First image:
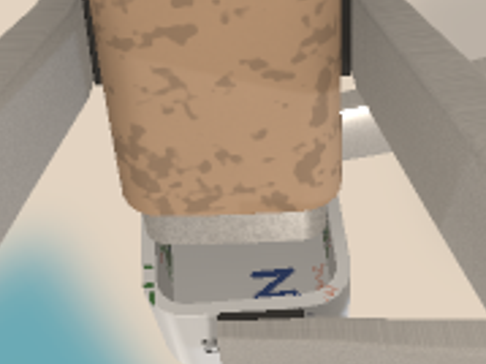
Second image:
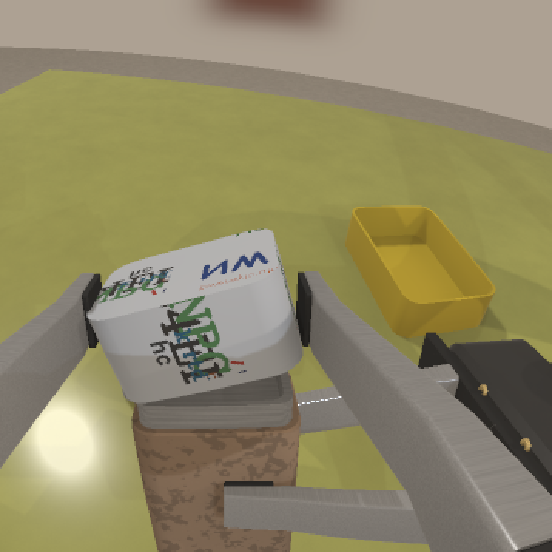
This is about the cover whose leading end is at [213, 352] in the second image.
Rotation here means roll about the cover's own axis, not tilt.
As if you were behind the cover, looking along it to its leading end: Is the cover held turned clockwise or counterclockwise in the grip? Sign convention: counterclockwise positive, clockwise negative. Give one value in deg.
-3
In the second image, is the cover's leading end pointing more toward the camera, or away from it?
away
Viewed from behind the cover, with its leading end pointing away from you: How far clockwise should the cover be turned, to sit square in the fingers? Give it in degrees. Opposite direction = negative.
-3
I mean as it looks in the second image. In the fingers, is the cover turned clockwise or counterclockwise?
clockwise
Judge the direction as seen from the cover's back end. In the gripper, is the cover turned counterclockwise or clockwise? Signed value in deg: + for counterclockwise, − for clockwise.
-3
